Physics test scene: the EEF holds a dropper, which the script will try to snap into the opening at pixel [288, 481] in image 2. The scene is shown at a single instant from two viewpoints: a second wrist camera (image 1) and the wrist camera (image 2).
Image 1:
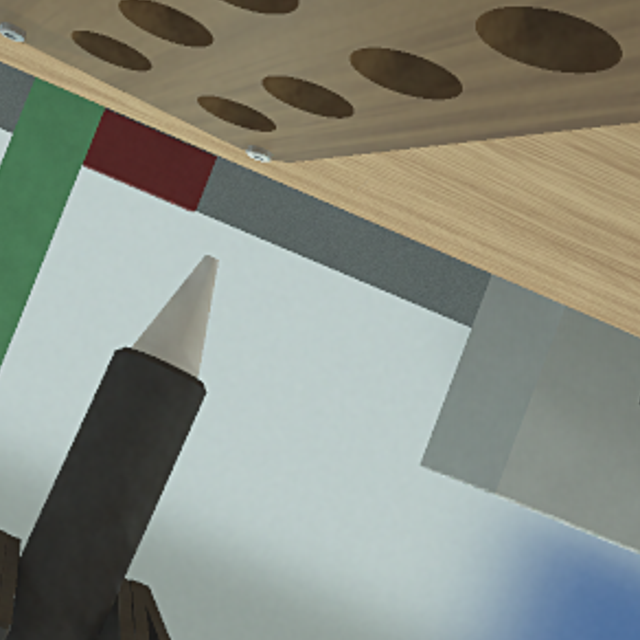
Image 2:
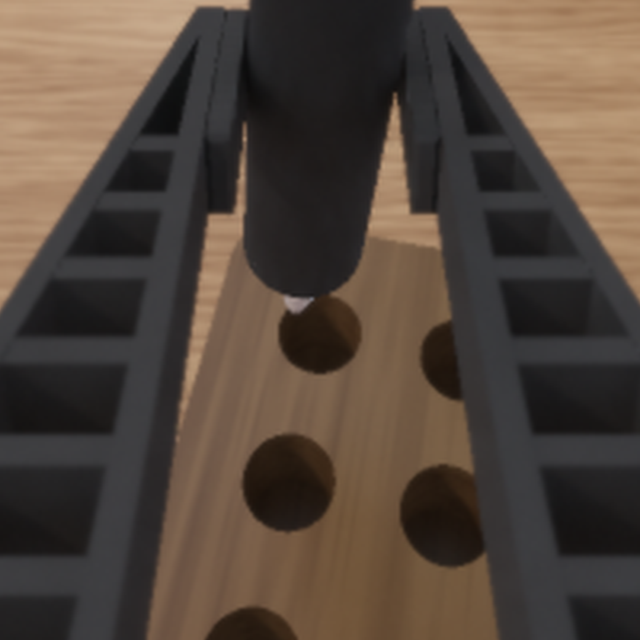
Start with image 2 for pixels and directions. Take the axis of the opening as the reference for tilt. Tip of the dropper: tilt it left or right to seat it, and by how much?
Right by 4°
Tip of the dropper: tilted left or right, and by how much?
Left by 4°
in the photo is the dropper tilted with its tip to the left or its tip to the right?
left
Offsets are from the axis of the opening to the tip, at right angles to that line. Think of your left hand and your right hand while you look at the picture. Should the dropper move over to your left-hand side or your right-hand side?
It should move over to the left-hand side.
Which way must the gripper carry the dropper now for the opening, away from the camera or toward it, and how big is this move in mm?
Toward the camera, 14 mm.
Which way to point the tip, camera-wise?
Toward the camera.
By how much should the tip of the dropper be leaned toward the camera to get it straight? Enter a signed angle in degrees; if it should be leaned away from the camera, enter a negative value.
5°
